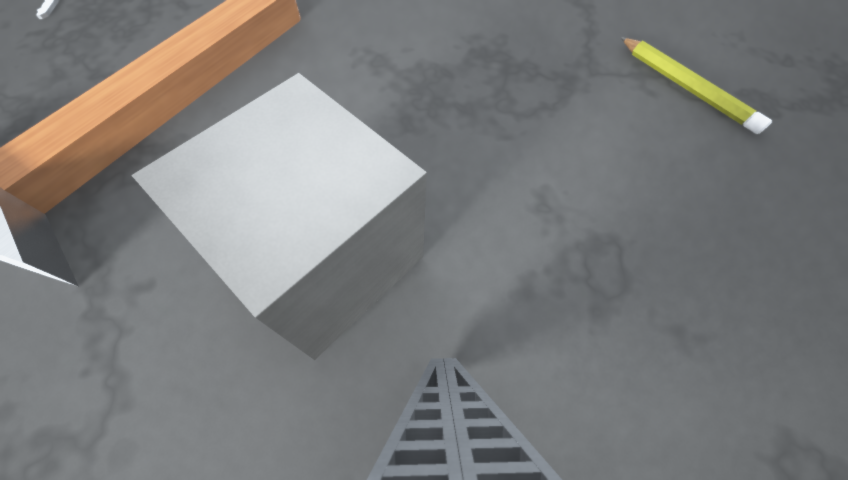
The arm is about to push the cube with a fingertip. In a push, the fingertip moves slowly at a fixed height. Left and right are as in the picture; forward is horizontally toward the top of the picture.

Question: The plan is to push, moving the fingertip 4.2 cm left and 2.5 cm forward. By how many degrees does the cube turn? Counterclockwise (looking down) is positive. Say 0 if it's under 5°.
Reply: -12
